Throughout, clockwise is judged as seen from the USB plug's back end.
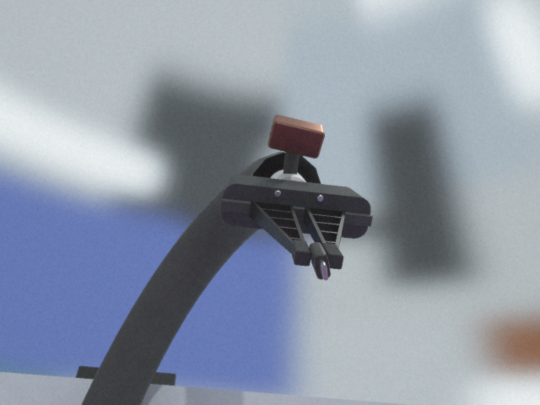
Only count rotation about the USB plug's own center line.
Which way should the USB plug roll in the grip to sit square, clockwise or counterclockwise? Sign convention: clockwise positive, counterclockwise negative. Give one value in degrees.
-17

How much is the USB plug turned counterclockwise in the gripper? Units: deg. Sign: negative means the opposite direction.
-17

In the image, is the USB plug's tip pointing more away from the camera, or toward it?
Toward
